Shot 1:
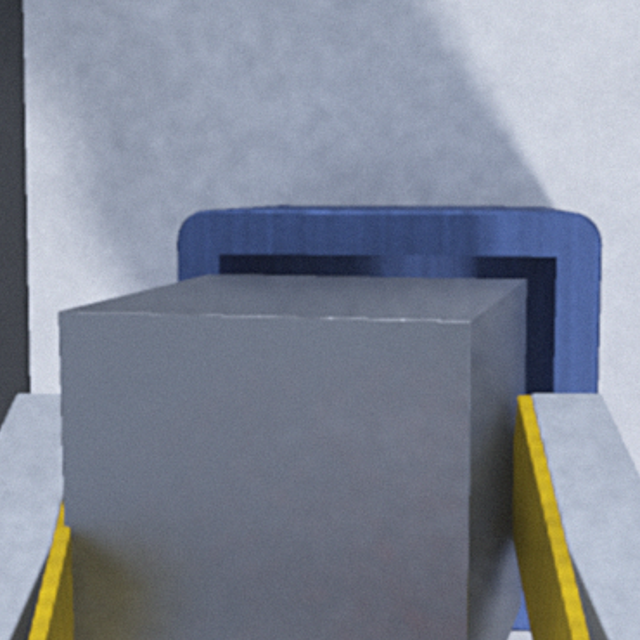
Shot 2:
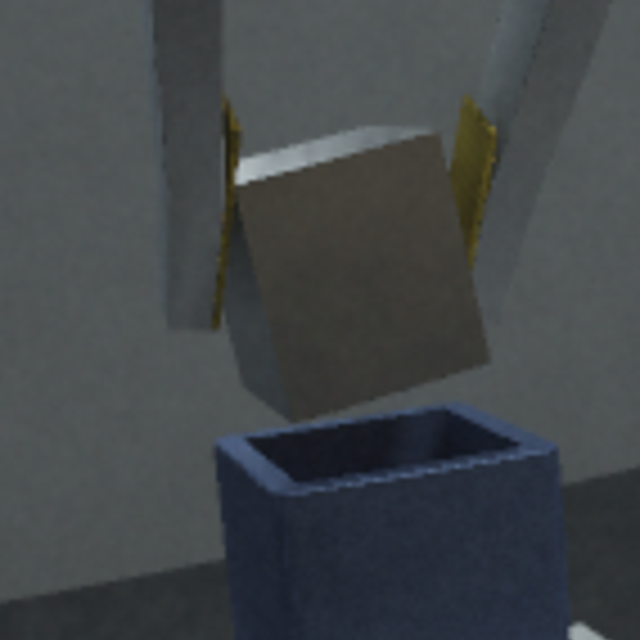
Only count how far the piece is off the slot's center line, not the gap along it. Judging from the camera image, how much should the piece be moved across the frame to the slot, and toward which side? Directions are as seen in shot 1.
2 mm toward the right

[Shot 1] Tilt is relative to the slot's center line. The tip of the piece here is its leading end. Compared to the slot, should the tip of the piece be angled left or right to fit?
Left.

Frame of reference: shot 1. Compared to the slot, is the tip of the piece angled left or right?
Right.
